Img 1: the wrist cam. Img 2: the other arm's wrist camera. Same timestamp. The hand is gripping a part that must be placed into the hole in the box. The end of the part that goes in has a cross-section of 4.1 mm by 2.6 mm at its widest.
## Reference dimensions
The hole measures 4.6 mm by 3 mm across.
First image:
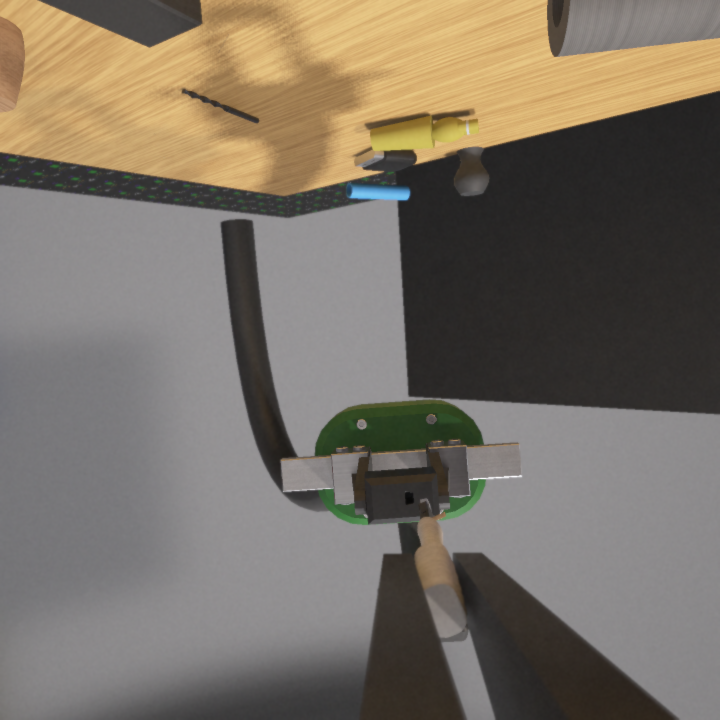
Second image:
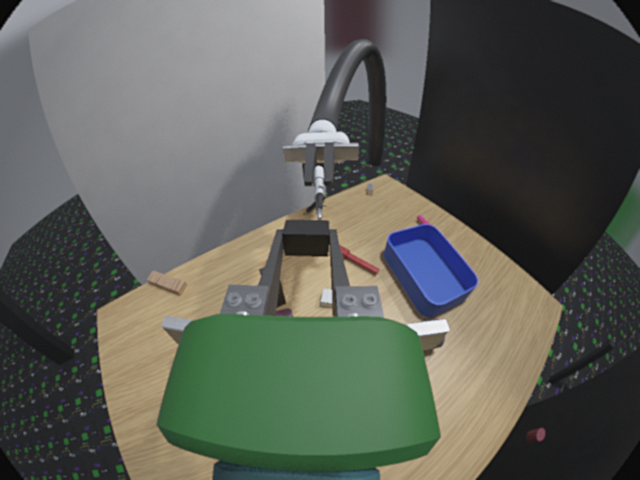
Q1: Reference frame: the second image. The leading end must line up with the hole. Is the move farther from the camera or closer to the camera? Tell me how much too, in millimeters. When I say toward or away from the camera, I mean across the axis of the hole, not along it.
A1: 0.5 mm closer

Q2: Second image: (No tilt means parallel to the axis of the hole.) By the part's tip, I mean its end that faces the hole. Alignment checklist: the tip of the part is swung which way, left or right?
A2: right

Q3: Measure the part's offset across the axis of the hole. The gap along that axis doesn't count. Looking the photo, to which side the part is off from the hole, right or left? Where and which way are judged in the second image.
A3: Right

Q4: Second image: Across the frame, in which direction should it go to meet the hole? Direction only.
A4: left

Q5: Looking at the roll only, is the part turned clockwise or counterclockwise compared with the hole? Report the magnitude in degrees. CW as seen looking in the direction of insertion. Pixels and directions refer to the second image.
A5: 20.4 deg counterclockwise

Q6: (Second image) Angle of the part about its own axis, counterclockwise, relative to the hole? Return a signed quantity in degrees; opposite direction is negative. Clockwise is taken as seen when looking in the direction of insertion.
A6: +20.4

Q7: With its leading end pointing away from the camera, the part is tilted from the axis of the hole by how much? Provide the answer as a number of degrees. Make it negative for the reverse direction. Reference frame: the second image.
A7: +1.5
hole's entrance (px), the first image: (409, 498)
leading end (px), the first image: (425, 504)
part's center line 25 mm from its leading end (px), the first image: (429, 528)
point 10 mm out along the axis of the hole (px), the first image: (411, 505)
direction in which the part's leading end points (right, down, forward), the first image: [0.07, -0.02, 1.00]
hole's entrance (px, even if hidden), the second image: (311, 229)
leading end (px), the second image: (319, 219)
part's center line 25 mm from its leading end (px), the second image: (319, 199)
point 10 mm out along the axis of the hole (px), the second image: (312, 220)
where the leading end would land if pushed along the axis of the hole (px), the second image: (319, 231)
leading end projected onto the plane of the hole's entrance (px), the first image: (421, 494)
